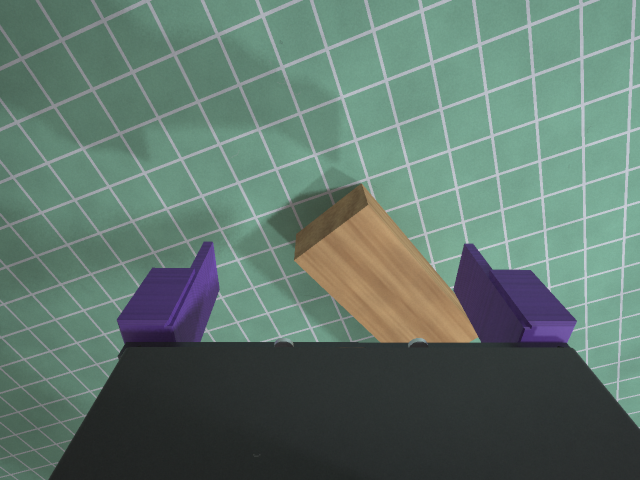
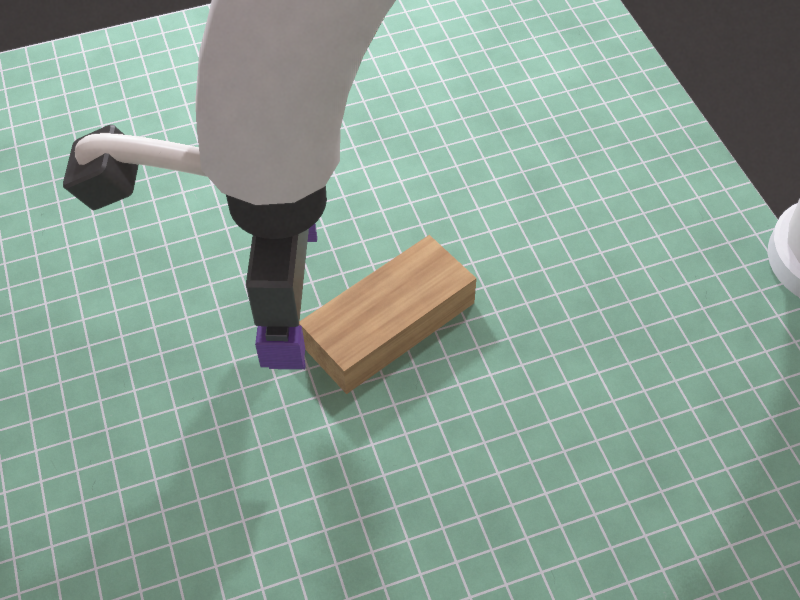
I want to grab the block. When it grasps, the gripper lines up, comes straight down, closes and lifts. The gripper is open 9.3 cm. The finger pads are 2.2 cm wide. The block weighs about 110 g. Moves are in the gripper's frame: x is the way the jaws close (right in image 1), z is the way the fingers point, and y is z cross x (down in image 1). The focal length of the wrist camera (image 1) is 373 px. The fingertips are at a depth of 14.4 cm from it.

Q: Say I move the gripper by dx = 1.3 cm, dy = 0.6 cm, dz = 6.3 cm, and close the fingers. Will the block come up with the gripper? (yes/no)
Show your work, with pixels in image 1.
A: Open fingertips: (268, 212) and (440, 213)
Their height above the table: 1.8 cm
Way in: clear.
The fingers overlap it by 1.2 cm from their tips.
They meet a corner or a slope.
That's too steep for friction to hold.
Answer: no
